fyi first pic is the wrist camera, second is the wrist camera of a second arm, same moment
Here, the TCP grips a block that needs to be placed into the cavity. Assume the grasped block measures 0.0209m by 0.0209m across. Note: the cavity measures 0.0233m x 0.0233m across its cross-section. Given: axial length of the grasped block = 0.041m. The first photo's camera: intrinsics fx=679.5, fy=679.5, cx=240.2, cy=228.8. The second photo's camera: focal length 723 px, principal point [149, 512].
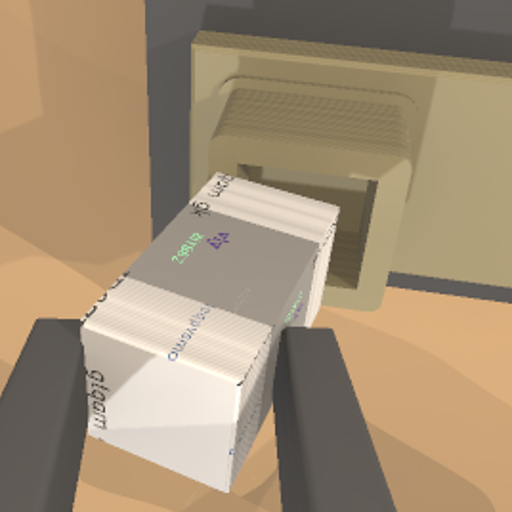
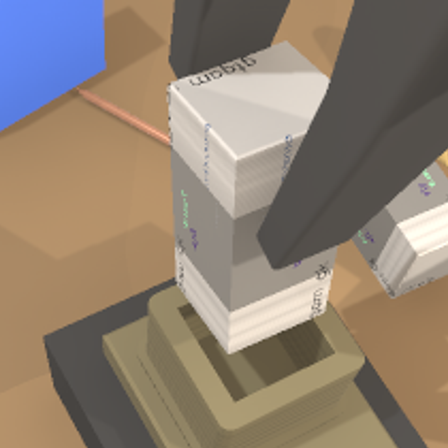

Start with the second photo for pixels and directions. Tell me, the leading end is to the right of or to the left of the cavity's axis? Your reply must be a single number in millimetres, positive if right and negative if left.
-3
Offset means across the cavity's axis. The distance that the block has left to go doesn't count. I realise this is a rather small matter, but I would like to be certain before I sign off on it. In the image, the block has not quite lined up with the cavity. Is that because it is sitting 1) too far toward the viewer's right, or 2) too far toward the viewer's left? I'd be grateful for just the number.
2
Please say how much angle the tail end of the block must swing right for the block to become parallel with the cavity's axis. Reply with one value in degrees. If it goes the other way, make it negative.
9
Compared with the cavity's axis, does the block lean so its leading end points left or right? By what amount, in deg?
9° right
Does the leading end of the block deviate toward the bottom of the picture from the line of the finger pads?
Yes
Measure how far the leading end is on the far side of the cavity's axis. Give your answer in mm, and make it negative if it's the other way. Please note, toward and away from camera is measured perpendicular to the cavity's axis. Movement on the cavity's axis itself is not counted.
3
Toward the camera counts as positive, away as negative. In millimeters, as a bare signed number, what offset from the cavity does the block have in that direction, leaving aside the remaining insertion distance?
-3
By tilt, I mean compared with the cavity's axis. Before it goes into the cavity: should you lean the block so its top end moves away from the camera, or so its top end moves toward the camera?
toward
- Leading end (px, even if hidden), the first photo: [270, 240]
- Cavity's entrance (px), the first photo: [299, 229]
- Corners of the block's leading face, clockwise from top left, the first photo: [220, 173], [337, 207], [318, 303], [213, 269]
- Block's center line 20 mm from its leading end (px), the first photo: [223, 311]
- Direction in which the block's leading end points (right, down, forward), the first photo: [0.38, -0.51, 0.77]
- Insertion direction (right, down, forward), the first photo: [0.16, -0.57, 0.81]
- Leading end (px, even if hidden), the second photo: [248, 299]
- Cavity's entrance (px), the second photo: [255, 330]
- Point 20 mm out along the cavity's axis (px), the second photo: [275, 270]
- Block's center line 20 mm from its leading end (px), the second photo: [254, 213]
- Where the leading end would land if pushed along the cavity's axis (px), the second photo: [245, 312]
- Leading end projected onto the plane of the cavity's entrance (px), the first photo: [274, 225]
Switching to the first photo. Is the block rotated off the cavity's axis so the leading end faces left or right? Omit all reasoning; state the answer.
Right
